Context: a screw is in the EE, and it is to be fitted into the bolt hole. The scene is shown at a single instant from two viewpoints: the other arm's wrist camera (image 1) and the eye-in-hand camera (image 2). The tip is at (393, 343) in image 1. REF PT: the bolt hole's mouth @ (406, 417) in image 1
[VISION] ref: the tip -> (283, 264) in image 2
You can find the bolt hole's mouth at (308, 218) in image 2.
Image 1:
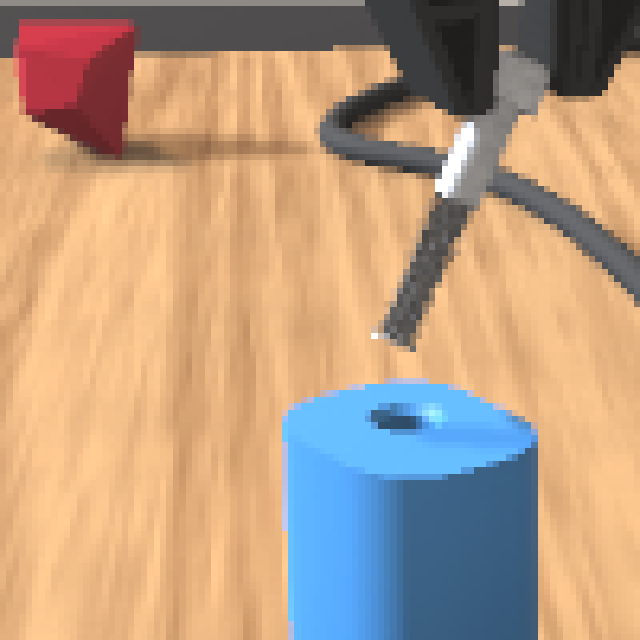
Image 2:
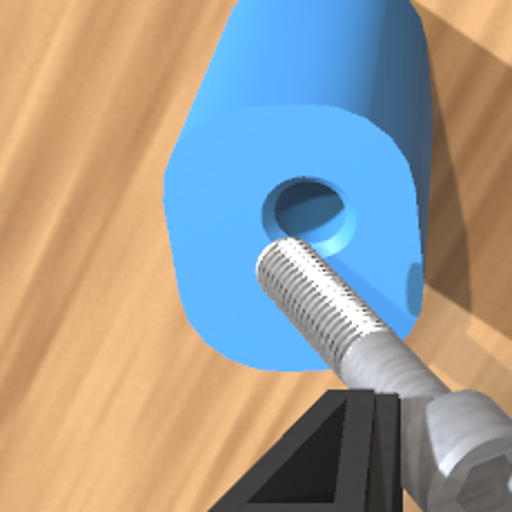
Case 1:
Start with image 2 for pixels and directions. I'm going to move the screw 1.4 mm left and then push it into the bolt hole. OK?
No. That move goes the wrong way. Tilt the screw's back end 28.8 degrees left and 9.7 degrees away from the camera, pivoting on its tip. Shift the screw 1.4 mm right. Then guide it straight in.
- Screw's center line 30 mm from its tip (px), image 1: (494, 112)
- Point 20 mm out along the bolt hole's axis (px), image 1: (403, 257)
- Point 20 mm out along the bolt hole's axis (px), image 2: (284, 334)
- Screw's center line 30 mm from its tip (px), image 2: (439, 434)
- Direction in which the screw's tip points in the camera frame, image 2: [-0.50, -0.33, 0.80]
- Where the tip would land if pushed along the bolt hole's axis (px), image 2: (295, 213)
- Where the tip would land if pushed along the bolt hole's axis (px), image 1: (394, 418)
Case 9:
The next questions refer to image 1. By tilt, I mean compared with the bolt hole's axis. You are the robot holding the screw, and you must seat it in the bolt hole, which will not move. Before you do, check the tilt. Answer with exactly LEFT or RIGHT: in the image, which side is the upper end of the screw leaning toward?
RIGHT
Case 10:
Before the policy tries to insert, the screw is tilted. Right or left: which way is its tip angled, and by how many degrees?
Left, 24.9 degrees
